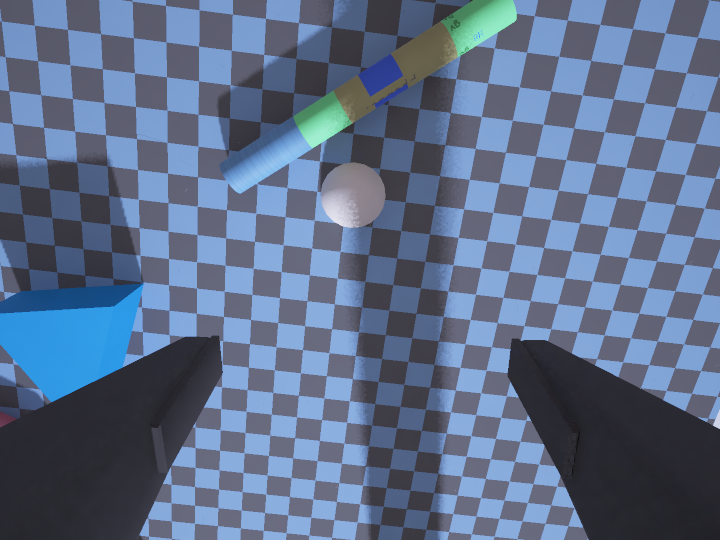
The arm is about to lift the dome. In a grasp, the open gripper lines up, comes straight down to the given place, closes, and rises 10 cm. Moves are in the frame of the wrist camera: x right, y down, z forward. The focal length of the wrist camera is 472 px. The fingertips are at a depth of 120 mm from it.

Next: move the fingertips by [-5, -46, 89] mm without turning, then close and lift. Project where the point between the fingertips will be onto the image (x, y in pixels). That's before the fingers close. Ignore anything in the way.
[351, 215]

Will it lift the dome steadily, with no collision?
No.

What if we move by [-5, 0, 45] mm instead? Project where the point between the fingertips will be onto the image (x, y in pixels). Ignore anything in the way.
[349, 332]

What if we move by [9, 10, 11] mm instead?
[395, 385]

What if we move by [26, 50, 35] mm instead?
[444, 489]

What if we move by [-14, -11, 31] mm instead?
[321, 304]

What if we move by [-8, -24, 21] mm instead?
[336, 261]

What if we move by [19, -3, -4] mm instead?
[442, 344]

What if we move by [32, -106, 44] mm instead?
[454, 27]
